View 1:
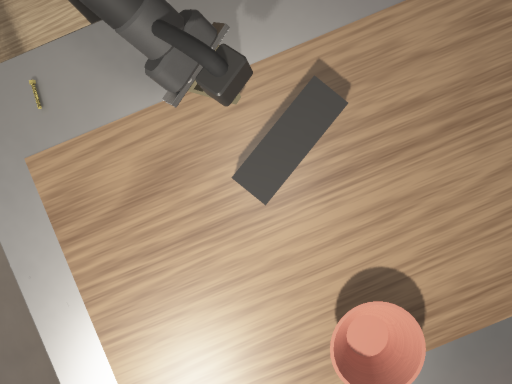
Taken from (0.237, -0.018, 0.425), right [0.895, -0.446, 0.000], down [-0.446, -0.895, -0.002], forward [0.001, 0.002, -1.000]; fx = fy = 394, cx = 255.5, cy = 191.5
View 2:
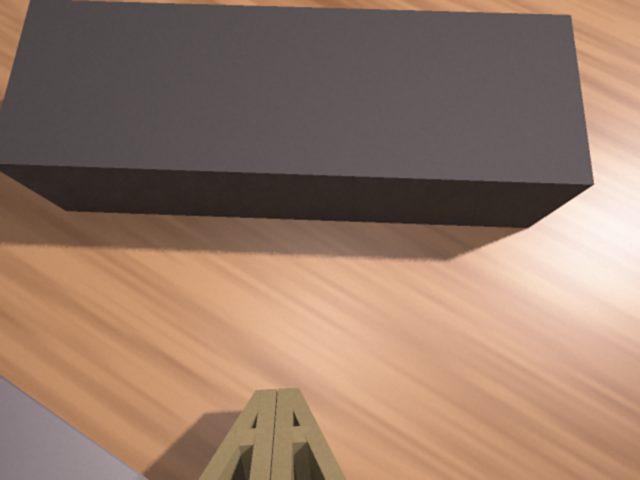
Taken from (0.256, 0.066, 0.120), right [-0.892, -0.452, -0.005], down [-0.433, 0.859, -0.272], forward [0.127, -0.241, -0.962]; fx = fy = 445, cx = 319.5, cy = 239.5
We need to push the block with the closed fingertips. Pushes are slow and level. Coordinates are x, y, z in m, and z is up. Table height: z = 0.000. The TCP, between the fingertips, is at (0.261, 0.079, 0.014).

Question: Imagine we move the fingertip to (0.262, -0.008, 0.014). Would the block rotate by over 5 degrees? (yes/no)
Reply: yes

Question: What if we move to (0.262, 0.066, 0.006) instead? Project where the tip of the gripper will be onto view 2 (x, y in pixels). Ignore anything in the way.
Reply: (303, 355)
